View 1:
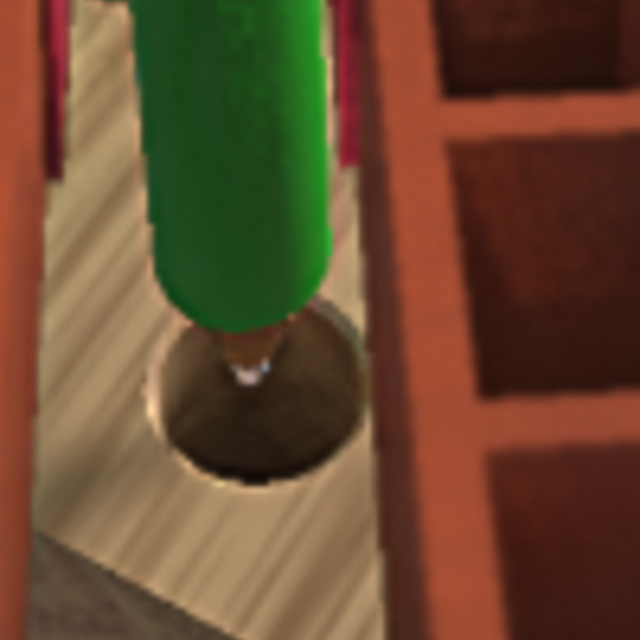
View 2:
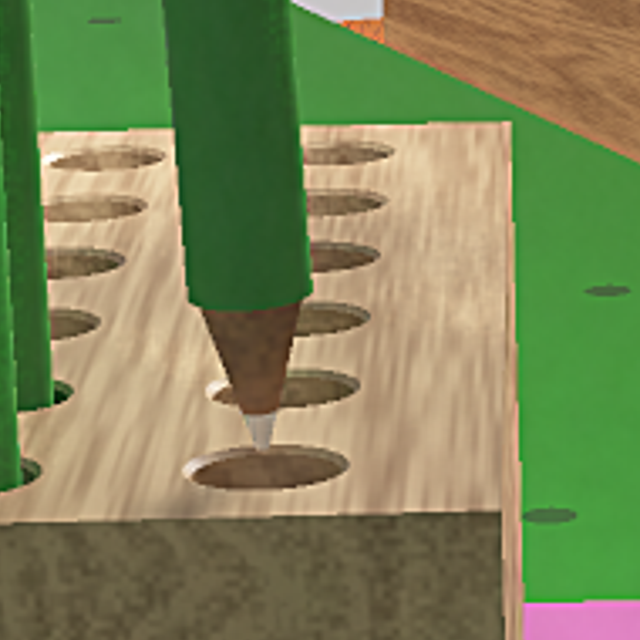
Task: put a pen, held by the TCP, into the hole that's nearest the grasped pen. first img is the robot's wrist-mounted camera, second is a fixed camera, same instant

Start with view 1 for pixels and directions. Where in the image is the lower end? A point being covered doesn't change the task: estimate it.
(250, 377)
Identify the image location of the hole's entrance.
(260, 383)
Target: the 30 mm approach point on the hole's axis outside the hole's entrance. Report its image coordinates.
(263, 43)
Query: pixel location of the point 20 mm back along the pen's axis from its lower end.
(236, 157)
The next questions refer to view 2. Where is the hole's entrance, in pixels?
(266, 467)
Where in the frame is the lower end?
(262, 448)
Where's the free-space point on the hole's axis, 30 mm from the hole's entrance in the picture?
(248, 67)
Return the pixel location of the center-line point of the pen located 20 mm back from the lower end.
(241, 184)
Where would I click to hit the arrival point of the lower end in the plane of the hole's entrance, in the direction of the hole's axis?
(263, 470)
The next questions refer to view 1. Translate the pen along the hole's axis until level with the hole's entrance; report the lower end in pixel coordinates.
(250, 394)
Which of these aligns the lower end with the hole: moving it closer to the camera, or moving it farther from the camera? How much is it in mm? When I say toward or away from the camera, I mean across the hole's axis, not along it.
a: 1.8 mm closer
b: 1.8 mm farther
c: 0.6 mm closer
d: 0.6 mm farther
d
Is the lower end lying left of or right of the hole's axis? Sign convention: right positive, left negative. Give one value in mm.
-0.5
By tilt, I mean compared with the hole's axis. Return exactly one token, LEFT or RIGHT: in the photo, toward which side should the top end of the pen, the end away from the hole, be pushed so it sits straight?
RIGHT
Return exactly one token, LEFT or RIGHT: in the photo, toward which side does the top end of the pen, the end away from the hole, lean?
LEFT
